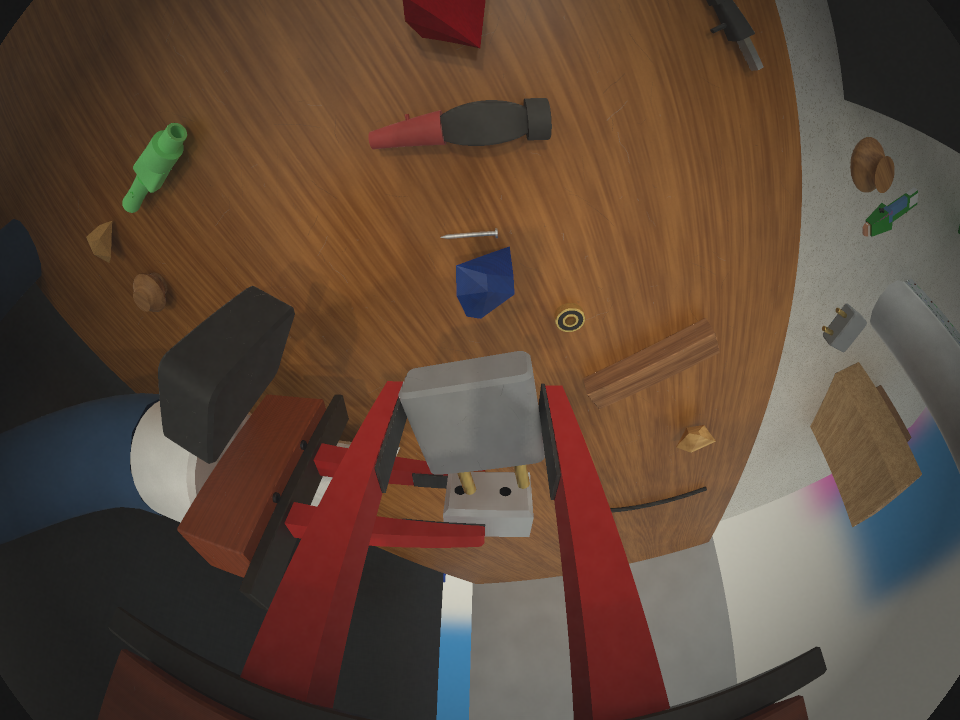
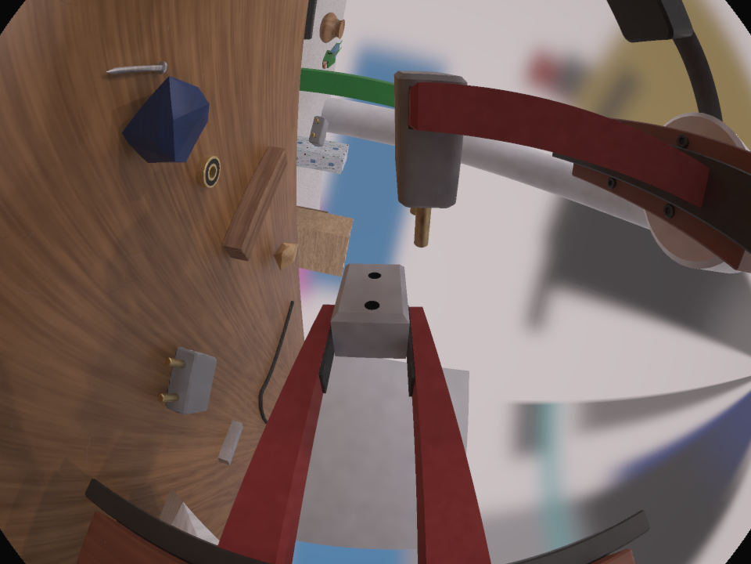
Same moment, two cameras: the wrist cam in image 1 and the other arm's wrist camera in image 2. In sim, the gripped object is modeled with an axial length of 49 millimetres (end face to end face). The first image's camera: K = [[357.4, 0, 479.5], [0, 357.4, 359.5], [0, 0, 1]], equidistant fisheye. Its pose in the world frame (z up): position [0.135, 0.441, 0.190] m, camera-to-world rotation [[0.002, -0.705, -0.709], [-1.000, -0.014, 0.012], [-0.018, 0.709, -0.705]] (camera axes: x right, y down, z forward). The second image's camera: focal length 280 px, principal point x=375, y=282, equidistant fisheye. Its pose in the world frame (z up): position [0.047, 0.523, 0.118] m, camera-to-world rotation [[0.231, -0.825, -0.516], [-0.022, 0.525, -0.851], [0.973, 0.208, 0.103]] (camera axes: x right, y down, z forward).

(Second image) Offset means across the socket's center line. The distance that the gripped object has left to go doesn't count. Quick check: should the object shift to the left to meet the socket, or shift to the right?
It should shift to the left.

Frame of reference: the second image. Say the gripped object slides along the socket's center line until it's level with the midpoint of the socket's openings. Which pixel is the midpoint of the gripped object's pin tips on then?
x=414, y=282

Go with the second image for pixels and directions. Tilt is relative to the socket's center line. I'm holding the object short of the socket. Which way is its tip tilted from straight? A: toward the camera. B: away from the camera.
B

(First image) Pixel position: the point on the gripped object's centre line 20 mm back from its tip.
x=485, y=448

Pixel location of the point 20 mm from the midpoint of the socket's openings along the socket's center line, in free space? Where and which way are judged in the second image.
x=373, y=236

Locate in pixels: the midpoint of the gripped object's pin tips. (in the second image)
x=418, y=227

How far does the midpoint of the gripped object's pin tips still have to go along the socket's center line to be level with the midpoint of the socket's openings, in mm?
21 mm

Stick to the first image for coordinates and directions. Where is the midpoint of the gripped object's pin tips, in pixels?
x=497, y=488

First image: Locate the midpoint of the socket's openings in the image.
x=482, y=491

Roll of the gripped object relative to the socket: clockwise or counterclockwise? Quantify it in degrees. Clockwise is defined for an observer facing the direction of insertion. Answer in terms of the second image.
0°

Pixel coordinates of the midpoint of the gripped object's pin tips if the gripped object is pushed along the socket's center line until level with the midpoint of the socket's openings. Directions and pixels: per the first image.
x=494, y=520

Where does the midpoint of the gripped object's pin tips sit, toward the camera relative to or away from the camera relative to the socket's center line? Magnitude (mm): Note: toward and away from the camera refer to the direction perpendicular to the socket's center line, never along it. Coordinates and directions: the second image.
6 mm away

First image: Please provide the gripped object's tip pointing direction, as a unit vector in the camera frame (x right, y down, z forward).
[0.21, 0.85, 0.48]

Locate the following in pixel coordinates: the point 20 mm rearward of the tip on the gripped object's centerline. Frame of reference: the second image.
x=421, y=171

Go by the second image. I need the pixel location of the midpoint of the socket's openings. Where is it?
x=373, y=289

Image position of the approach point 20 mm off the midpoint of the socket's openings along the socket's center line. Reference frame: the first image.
x=483, y=459

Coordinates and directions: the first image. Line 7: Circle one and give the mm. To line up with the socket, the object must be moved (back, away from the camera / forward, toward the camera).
Back, away from the camera, 15 mm

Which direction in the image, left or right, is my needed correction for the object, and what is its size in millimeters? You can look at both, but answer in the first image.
Left, 5 mm

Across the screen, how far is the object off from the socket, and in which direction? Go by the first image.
5 mm to the right
